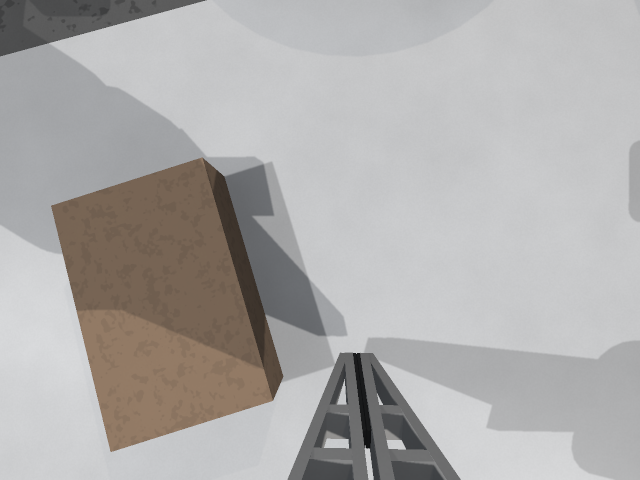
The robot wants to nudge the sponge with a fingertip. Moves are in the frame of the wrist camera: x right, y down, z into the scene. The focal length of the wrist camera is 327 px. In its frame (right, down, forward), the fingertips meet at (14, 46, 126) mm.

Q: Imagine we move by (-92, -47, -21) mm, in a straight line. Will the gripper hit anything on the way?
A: Yes

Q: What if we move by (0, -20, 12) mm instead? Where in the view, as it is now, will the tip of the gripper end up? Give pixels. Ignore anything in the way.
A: (353, 302)

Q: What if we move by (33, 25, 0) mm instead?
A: (441, 424)
